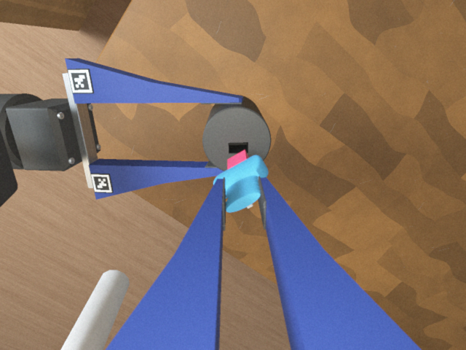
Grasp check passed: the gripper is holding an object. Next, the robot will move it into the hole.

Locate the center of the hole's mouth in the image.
(238, 147)
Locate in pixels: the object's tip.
(238, 158)
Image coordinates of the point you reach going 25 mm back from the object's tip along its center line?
(240, 172)
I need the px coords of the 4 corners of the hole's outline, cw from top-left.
(228, 142), (248, 142), (248, 153), (228, 153)
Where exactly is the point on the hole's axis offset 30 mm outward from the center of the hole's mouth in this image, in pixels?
(239, 162)
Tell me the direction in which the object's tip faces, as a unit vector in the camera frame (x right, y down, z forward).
[-0.01, -0.37, 0.93]
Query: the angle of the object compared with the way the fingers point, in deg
0.0
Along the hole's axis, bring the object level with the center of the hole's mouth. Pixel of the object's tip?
(238, 157)
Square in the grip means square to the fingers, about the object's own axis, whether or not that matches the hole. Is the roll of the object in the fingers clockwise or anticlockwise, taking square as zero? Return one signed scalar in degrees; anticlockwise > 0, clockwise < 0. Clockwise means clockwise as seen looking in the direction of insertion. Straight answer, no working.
28.8
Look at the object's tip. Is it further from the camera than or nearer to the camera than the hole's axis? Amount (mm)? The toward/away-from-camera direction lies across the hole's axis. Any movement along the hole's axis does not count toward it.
6.4 mm further
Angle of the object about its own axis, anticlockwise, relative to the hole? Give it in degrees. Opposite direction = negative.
28.8
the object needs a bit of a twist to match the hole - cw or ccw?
cw
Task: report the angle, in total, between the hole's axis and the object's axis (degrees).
0.0
